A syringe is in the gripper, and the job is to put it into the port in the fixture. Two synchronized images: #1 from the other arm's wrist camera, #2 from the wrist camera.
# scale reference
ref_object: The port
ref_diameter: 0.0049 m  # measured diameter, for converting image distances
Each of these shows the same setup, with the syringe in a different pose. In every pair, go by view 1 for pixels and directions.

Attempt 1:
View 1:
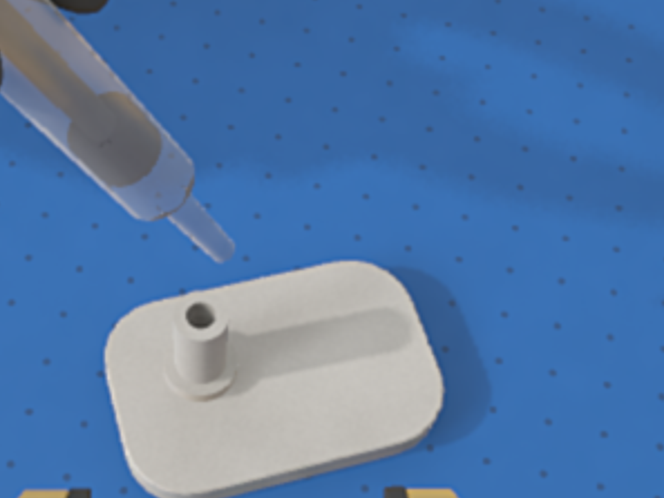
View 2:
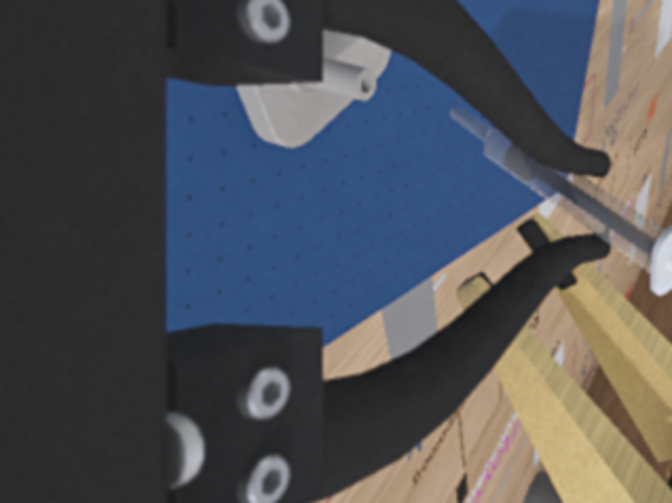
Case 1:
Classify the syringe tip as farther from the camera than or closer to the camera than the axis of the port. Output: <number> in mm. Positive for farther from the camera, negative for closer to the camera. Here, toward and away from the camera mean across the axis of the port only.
-2.8

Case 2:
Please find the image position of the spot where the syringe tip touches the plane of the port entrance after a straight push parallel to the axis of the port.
(219, 331)

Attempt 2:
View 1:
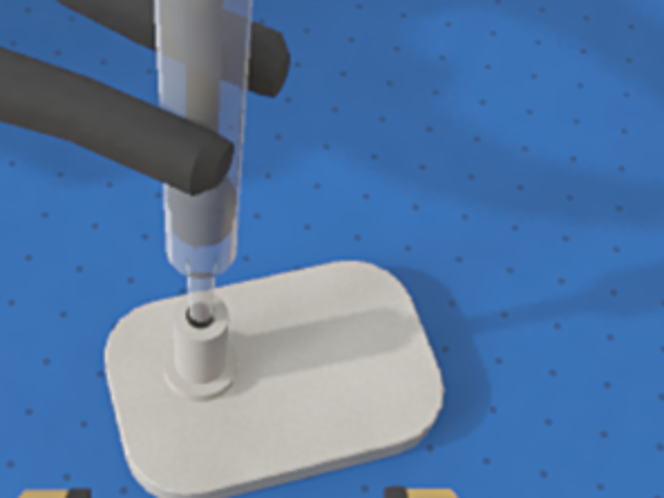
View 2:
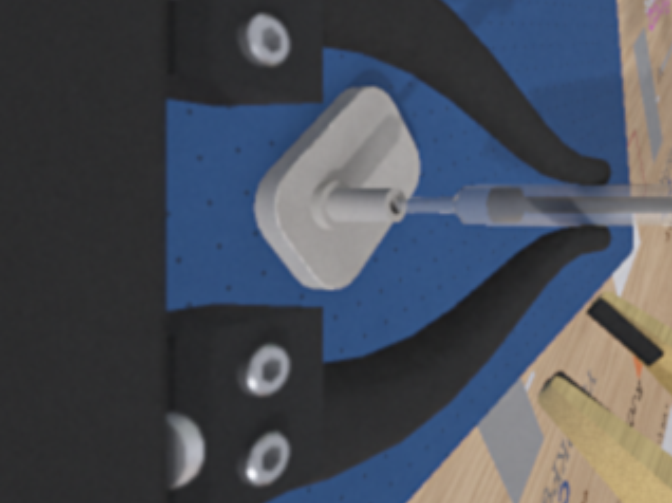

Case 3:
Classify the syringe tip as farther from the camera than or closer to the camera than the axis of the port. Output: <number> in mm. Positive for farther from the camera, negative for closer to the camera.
0.0

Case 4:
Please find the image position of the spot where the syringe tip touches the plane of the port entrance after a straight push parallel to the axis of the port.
(200, 315)

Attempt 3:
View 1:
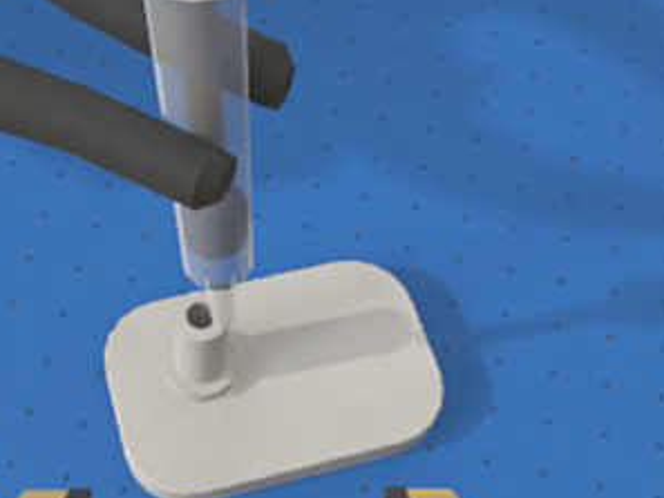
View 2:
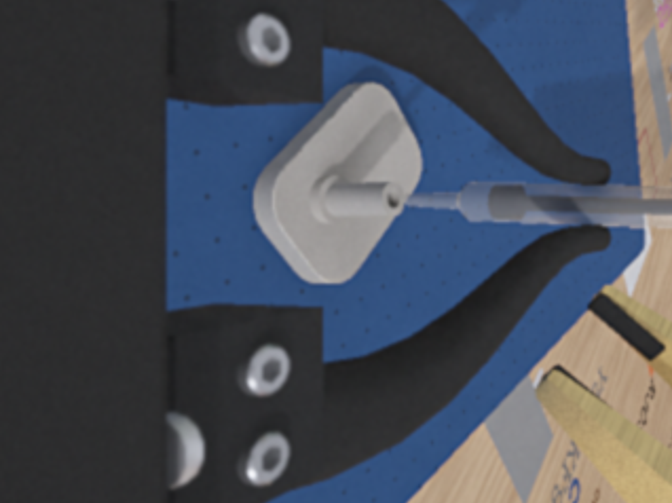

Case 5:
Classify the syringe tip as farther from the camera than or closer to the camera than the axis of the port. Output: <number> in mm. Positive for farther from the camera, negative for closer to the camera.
-1.9

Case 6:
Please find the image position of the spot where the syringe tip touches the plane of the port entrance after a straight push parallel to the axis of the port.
(223, 326)
